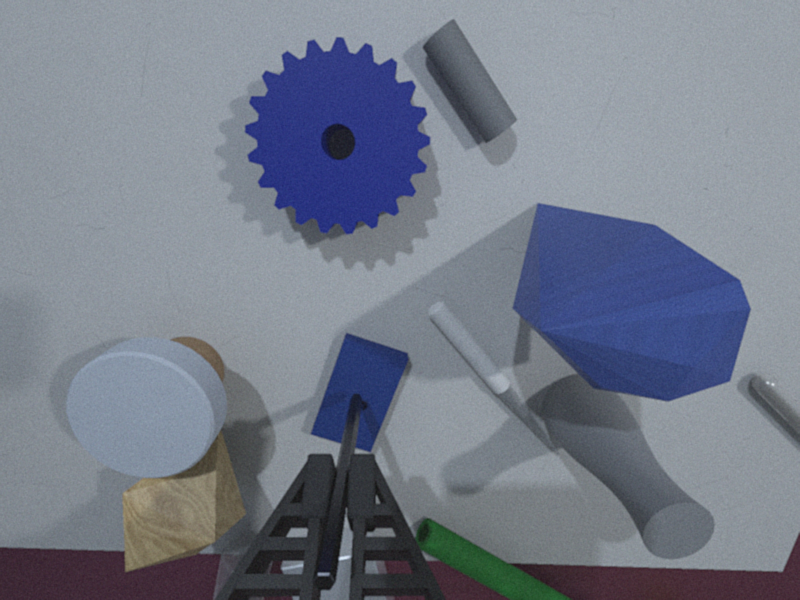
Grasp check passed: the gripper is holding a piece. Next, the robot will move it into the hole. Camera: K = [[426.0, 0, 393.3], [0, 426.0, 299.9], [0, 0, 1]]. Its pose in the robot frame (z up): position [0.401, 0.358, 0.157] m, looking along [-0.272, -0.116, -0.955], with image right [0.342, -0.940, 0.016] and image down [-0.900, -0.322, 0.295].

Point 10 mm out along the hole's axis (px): (360, 419)
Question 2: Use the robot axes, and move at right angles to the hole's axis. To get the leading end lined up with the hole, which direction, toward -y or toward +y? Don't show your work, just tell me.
-y
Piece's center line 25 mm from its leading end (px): (350, 432)
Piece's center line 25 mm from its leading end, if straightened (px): (351, 438)
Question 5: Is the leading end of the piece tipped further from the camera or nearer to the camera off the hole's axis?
Further
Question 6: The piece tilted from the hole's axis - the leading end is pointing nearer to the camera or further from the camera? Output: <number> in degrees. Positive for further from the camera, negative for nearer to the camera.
5
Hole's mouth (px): (362, 405)
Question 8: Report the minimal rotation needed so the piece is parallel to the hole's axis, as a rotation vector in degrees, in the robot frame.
[2, -5, 0]
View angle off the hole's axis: 31°
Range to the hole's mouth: 17.6 cm
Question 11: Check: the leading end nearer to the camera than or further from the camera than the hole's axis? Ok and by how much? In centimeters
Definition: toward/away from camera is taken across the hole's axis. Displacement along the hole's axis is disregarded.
0.78 cm nearer
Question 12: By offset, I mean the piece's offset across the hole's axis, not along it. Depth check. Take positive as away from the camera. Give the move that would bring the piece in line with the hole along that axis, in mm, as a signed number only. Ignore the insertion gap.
+7.8
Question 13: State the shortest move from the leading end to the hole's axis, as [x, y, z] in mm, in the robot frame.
[-7.1, -4.1, 0.0]
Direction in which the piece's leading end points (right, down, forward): [-0.01, -0.21, 0.98]
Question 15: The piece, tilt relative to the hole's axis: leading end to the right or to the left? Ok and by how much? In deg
1° right
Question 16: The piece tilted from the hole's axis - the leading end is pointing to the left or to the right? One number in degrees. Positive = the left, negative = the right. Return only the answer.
-1
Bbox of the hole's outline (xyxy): [356, 400, 367, 410]
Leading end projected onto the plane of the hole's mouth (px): (357, 387)
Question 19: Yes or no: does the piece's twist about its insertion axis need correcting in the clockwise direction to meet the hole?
Yes
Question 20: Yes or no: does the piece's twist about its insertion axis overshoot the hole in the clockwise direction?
No
